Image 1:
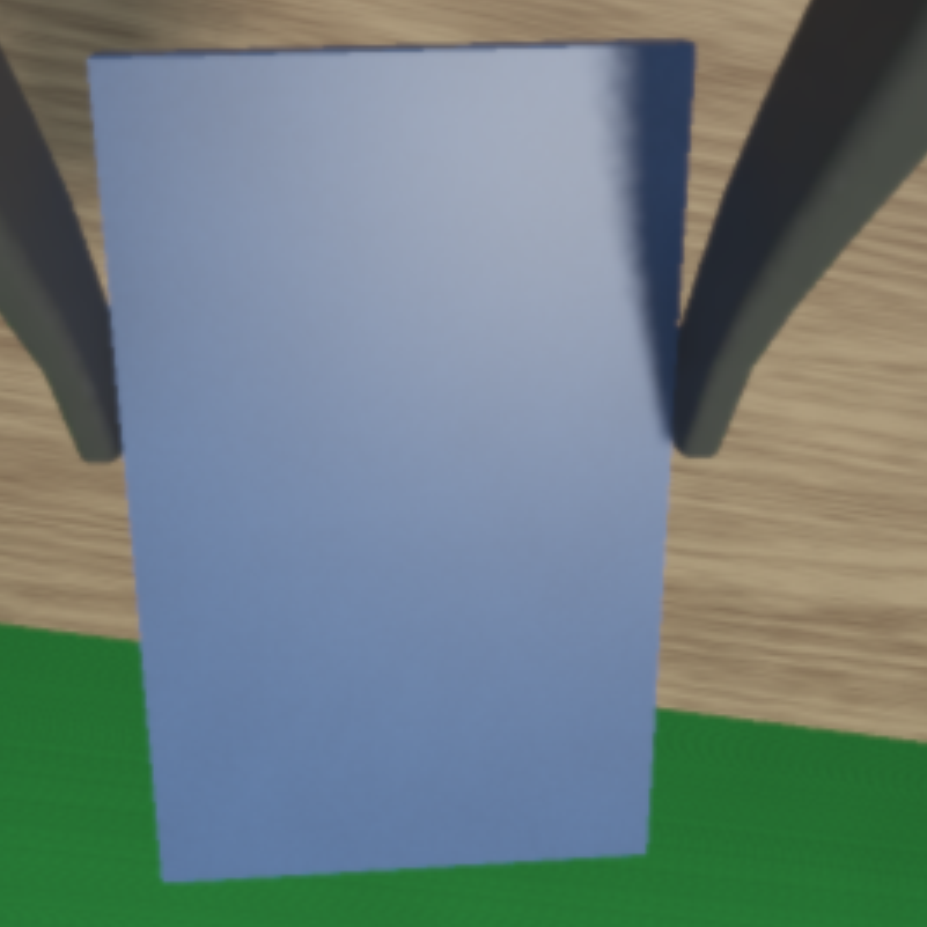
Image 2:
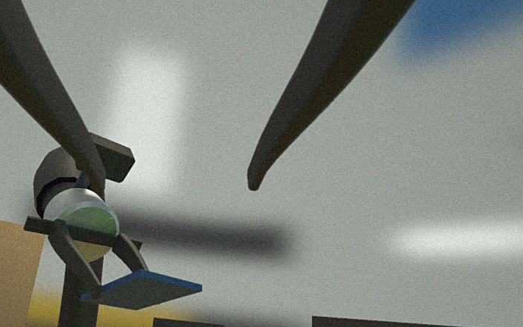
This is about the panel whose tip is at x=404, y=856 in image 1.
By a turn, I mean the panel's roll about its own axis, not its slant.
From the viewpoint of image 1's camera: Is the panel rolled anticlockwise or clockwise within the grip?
Anticlockwise
